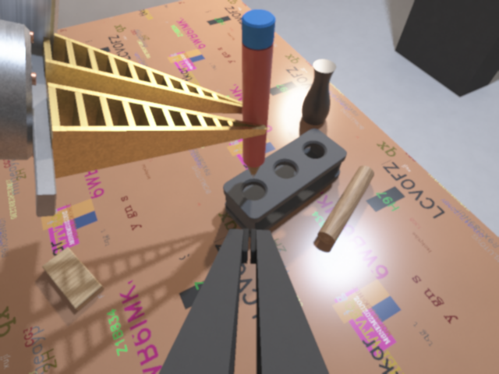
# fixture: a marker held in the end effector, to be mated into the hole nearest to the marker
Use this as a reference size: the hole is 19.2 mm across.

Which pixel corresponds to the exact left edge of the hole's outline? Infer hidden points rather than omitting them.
[242, 189]

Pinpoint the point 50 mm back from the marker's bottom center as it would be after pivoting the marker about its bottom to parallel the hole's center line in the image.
[254, 133]

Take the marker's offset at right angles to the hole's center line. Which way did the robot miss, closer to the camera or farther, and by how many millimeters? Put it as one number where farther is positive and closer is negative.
+10 mm

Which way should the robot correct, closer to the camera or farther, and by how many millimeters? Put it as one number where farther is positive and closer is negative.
-10 mm

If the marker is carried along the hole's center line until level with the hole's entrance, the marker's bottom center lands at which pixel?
[253, 179]

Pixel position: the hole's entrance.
[253, 189]

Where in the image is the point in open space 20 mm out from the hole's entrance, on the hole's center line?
[254, 174]

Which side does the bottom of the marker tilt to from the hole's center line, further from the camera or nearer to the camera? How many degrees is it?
Further, 1°

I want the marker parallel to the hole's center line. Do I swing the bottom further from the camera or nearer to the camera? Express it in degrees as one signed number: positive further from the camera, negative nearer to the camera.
-1

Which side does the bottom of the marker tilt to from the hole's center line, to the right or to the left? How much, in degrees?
0°

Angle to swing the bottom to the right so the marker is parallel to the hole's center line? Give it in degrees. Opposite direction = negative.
0

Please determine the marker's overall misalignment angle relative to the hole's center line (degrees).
1°

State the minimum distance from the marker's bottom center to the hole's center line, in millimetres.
10 mm
